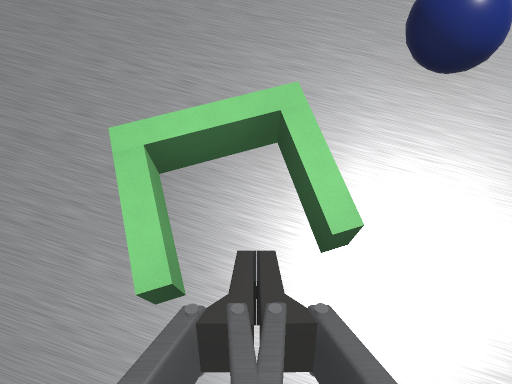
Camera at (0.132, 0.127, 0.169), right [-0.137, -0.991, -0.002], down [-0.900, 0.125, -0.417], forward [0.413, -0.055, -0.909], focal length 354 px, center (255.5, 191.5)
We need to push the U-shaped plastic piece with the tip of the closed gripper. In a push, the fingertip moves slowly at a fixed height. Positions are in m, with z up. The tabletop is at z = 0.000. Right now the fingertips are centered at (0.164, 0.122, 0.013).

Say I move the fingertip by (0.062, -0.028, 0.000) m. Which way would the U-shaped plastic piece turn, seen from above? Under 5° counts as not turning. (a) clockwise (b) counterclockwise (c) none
b

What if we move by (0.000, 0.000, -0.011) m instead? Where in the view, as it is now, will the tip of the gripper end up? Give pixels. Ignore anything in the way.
(256, 277)
